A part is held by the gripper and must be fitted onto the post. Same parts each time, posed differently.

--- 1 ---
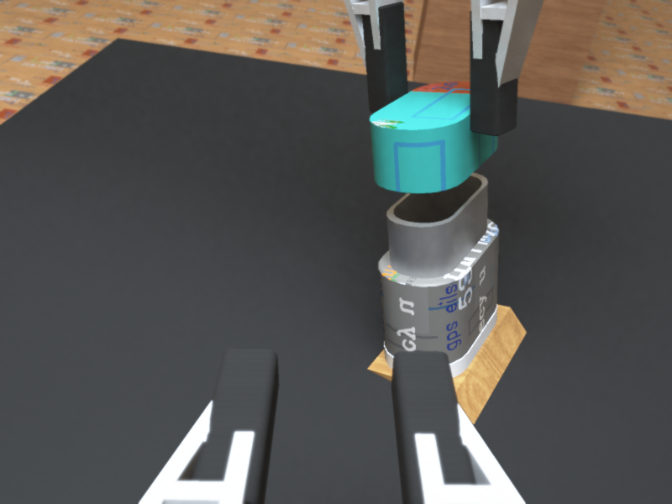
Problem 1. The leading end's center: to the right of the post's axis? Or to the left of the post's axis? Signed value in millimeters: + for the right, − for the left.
-0.1
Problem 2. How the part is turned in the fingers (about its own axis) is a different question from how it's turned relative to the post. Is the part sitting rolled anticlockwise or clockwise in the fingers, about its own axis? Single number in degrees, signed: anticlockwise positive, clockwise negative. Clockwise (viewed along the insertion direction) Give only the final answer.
16.4
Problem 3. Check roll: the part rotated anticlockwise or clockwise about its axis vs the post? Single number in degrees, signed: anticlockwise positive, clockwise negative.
0.0
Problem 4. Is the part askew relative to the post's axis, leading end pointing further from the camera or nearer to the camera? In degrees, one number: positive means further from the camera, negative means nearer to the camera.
0.0
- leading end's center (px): [437, 162]
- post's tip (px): [438, 196]
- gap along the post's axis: 11.8 mm

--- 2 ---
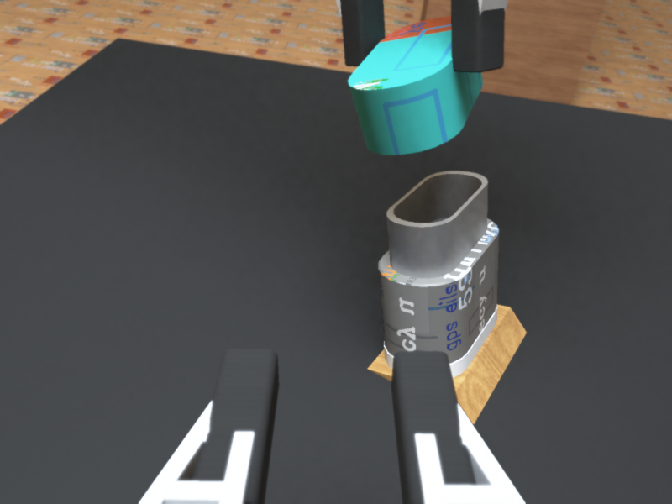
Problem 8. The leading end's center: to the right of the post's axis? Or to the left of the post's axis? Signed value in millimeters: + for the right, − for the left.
-3.1
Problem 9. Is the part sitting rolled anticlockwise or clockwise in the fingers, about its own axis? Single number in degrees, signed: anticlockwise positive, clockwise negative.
29.3
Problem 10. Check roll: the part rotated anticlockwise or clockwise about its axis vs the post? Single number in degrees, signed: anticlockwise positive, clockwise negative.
8.6
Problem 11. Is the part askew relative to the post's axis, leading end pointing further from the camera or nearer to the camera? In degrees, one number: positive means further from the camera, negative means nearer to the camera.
6.7
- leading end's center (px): [426, 112]
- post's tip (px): [438, 196]
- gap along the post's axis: 30.1 mm

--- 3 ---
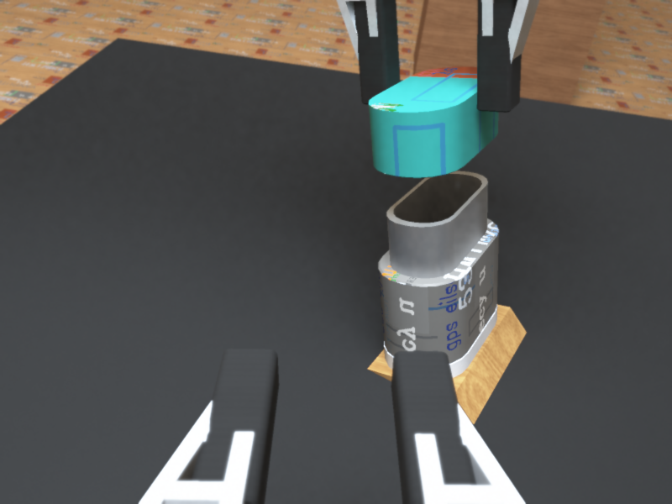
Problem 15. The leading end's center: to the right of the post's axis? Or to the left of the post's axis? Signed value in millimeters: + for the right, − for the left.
0.0
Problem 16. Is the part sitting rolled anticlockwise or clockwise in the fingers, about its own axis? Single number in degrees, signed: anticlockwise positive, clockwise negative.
0.0
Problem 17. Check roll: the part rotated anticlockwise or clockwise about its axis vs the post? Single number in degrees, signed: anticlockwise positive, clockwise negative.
0.0
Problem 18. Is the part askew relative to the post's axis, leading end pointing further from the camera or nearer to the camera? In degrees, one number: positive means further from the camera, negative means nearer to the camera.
0.0
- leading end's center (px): [437, 147]
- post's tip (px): [438, 196]
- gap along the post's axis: 16.6 mm

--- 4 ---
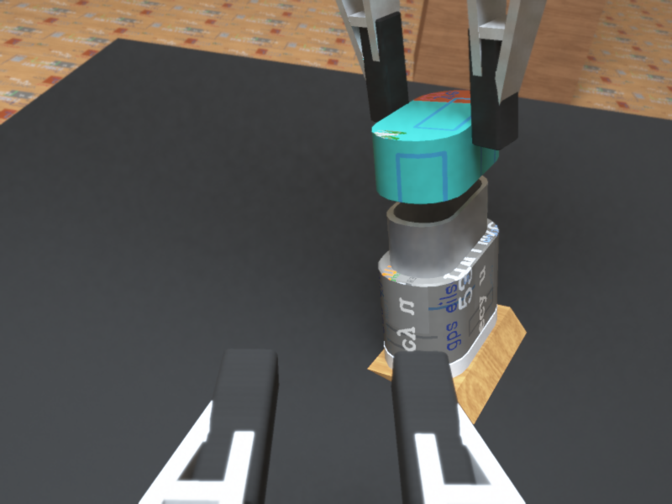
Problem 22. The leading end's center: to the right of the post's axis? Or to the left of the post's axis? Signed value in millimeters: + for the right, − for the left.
0.4
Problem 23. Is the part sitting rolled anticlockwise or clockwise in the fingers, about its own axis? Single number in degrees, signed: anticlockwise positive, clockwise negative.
15.7
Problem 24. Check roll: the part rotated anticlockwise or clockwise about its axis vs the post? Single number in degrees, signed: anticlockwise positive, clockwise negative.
0.0
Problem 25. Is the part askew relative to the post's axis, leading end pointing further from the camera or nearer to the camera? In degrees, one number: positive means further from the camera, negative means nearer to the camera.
0.1
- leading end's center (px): [439, 171]
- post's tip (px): [438, 196]
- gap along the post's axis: 8.9 mm

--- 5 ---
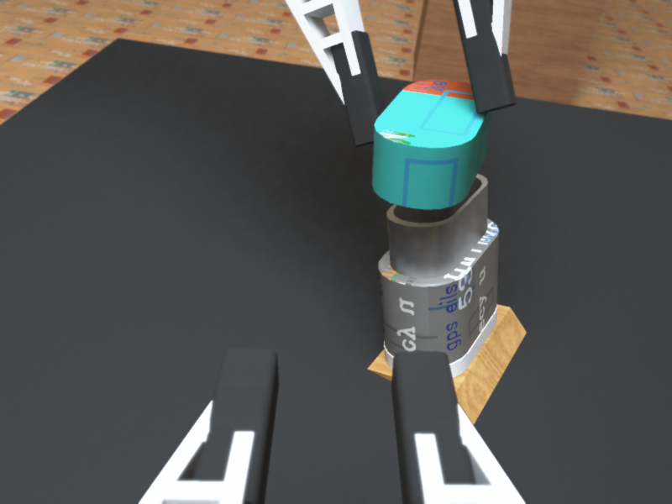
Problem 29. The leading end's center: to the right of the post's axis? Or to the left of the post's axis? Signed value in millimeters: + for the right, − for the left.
-2.1
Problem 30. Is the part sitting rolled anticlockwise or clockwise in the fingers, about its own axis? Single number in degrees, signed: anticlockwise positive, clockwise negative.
-3.6
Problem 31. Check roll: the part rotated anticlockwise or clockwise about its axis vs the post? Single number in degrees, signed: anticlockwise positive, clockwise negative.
9.6
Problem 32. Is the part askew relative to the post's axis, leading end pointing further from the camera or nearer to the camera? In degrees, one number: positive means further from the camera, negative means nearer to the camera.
6.1
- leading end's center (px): [431, 168]
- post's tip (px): [438, 196]
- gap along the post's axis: 12.2 mm

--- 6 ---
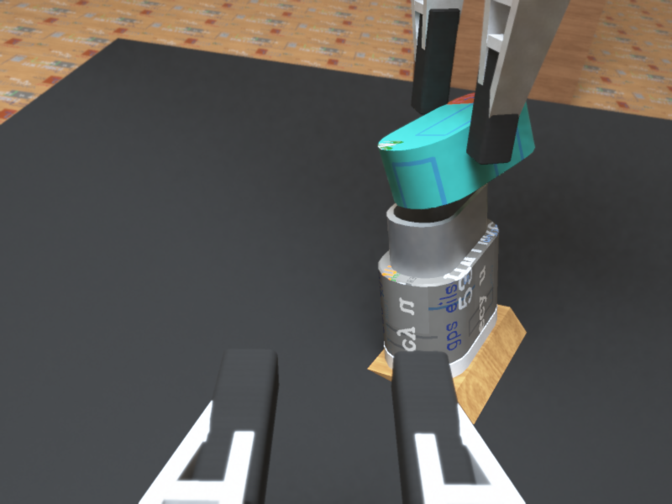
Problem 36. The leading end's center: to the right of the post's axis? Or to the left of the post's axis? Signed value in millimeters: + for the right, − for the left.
8.5
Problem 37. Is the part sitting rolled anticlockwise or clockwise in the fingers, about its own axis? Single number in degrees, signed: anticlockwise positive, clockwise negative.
24.8
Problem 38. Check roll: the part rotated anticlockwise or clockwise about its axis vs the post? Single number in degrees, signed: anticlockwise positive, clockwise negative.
-19.9
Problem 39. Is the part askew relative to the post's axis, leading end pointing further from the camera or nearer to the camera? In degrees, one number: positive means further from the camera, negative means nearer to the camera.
-1.8
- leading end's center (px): [465, 173]
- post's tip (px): [438, 196]
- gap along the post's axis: 7.3 mm

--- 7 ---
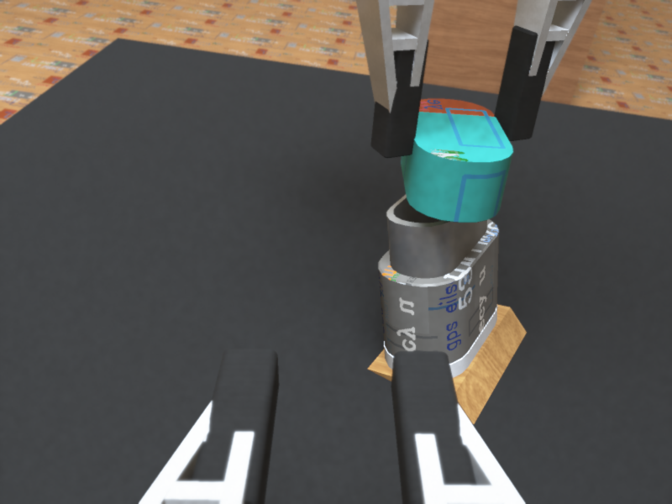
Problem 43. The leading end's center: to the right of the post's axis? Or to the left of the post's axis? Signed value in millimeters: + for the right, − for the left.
2.7
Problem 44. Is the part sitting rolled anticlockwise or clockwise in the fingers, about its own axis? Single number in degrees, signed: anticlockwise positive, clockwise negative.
-26.3
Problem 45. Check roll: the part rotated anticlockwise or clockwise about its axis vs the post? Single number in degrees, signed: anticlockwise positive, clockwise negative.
30.7
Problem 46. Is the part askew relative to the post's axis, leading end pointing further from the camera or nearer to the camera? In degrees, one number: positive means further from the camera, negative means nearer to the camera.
2.9
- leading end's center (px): [446, 183]
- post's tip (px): [438, 196]
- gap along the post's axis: 5.0 mm

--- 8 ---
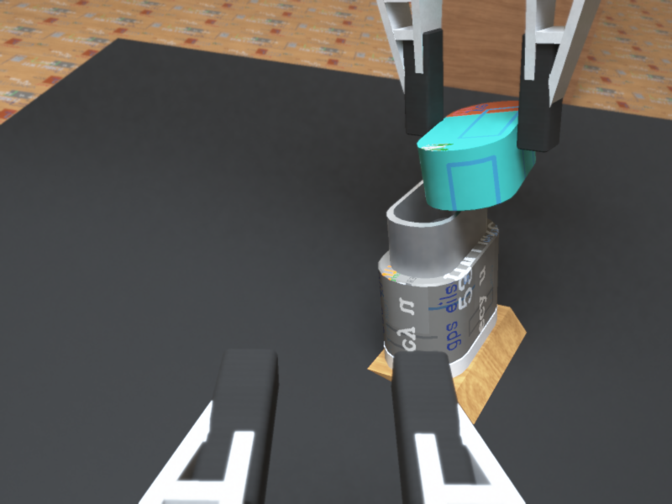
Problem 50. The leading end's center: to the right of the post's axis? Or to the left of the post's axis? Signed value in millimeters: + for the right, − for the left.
14.2
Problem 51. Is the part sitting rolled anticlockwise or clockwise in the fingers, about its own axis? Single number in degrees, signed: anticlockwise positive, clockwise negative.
12.0
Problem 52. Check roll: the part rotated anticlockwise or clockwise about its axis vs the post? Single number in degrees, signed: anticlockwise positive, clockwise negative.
4.2
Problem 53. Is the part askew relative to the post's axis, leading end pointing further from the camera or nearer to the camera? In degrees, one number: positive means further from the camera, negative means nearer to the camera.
-2.7
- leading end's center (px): [482, 179]
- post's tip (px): [438, 196]
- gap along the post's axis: 2.5 mm
